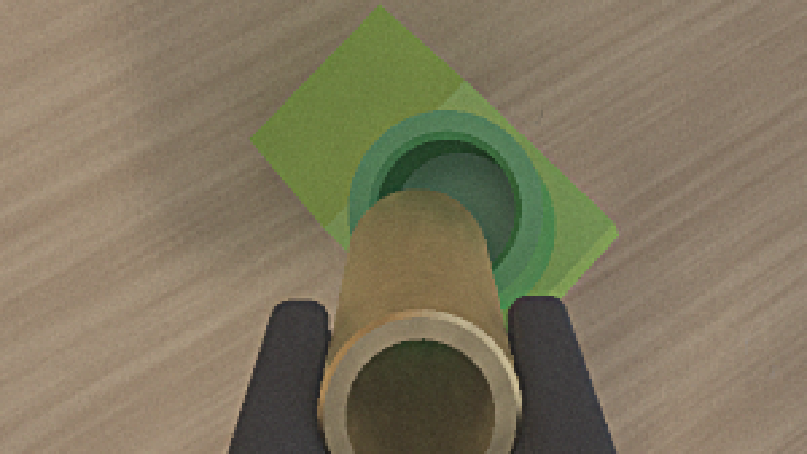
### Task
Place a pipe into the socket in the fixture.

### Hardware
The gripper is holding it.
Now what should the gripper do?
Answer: Swing the pipe's tail end 8.0° to the left and 14.7° toward the top of the picture, pivoting on its tip. Move the pipe 2.6 mm to the right and 5.9 mm toward the top of the picture. Then push it straight in.
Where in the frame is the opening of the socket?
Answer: (444, 208)
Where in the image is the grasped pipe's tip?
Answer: (417, 259)
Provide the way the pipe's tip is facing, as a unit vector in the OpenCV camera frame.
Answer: [-0.01, 0.07, 1.00]
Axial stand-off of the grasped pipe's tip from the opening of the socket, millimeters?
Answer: Hard to tell when looking along the axis: about 0 to 16 mm. A side view would settle it.
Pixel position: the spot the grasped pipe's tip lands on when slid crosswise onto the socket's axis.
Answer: (440, 205)
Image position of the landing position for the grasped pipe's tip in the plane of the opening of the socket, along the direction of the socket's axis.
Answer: (421, 261)
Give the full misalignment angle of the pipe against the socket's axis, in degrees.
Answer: 16.8°
